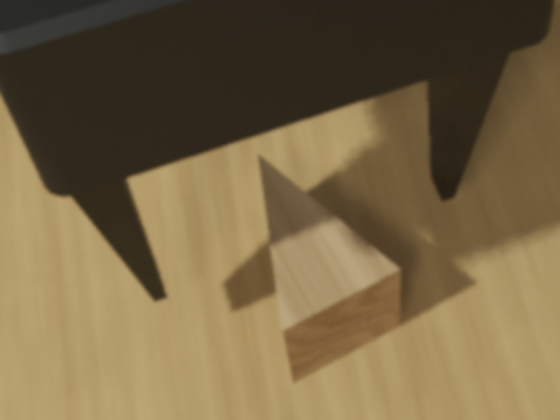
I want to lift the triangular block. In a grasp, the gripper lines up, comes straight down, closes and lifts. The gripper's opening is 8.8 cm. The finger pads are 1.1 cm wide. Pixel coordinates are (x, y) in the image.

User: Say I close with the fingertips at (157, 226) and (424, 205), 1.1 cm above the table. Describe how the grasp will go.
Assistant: It's held firmly, and lifts cleanly.
